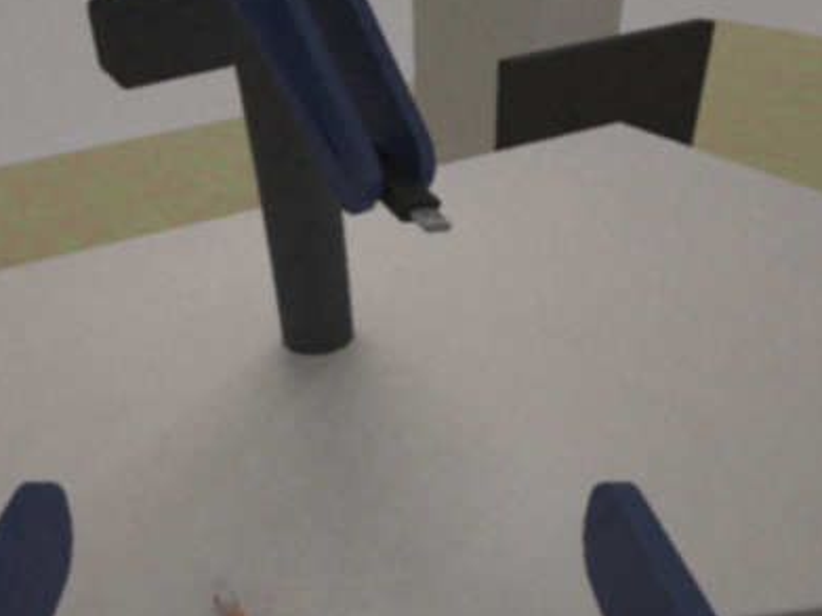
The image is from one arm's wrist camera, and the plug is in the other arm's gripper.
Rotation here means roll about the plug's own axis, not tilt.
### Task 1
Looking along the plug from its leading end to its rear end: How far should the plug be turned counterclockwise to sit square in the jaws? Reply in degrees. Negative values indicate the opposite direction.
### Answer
16
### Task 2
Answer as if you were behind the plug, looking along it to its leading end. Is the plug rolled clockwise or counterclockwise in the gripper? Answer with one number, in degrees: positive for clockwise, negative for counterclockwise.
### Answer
-16
